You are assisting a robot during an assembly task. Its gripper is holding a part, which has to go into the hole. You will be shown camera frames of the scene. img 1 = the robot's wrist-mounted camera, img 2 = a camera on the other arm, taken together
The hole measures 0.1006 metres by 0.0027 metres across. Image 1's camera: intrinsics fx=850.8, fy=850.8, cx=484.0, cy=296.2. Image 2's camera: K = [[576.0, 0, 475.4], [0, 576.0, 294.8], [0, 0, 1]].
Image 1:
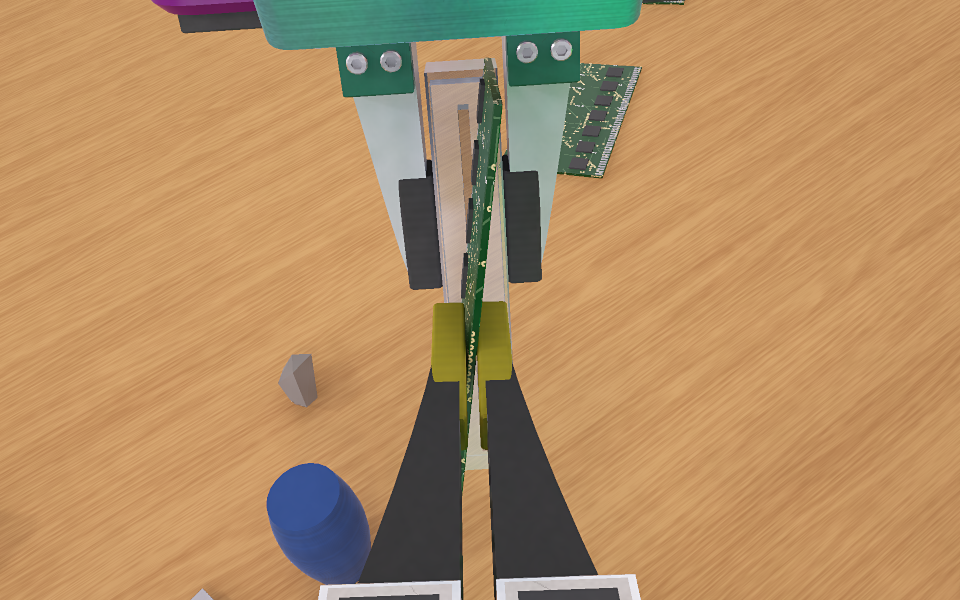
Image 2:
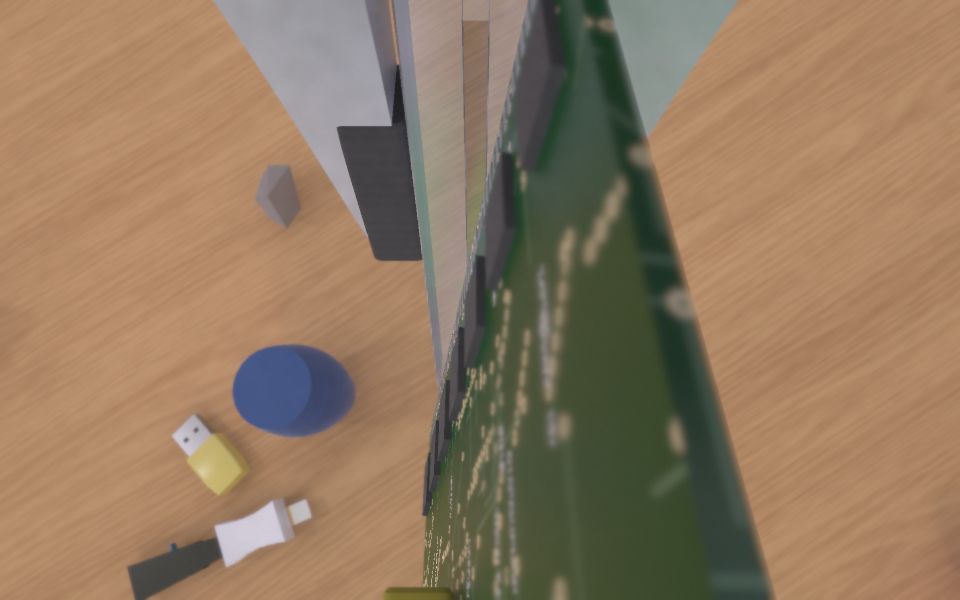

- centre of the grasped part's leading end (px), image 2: (468, 286)
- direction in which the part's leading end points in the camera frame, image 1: [-0.03, -0.40, 0.92]
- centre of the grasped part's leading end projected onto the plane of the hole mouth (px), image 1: (468, 248)
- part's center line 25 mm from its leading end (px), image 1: (470, 293)
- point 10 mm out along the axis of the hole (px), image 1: (476, 312)
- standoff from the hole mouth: 4.9 mm
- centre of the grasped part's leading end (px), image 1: (468, 255)
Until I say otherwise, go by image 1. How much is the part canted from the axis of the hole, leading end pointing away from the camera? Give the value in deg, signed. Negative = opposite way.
+1
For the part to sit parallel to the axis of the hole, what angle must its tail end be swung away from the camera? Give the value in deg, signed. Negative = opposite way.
+1
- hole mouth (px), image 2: (475, 311)
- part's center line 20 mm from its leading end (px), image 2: (467, 416)
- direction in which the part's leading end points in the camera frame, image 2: [0.00, -0.80, 0.60]
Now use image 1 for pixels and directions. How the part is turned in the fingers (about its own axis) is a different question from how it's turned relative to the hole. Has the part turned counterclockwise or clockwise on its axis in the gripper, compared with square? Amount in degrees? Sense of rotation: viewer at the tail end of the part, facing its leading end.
7° clockwise
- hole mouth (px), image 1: (476, 296)
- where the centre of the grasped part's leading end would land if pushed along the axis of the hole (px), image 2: (468, 259)
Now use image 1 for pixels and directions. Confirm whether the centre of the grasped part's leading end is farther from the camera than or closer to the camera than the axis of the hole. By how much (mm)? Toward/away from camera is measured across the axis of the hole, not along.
13.7 mm closer
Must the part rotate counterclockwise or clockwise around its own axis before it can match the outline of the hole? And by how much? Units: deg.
9° counterclockwise
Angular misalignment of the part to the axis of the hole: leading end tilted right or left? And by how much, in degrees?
0°
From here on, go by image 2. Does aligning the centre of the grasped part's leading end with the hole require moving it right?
yes
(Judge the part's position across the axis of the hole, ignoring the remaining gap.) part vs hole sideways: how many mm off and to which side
1.2 mm, left
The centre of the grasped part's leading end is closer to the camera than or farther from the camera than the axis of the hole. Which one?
closer
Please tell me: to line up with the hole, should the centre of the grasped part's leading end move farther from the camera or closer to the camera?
farther
